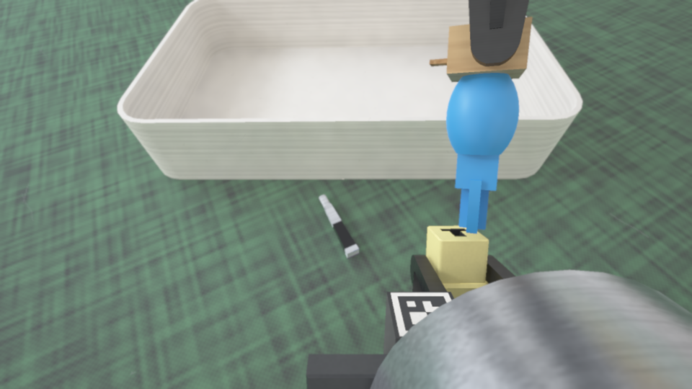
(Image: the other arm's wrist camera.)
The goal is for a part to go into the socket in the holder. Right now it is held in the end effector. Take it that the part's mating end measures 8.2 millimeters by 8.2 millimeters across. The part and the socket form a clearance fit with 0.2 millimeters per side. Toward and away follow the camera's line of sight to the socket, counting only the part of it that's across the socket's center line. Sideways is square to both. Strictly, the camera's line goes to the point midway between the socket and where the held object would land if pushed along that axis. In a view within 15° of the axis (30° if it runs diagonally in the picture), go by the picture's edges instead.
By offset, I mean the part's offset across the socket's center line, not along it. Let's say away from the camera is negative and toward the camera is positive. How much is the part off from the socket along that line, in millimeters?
+4.4 mm
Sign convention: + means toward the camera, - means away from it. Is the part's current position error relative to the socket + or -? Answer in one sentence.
The error is +.
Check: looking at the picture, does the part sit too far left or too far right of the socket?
Too far right
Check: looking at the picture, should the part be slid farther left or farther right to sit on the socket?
Farther left
